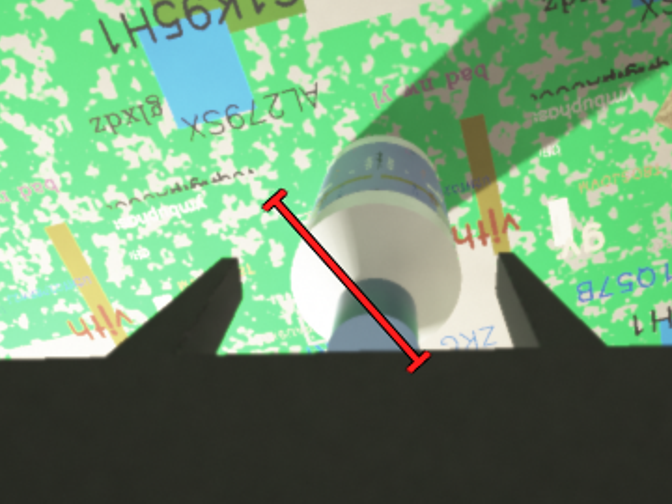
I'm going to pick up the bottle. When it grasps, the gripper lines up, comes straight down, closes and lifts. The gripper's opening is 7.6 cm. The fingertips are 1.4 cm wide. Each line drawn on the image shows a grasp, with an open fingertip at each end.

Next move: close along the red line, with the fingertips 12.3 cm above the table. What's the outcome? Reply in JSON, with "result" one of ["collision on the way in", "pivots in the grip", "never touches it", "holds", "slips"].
{"result": "holds"}
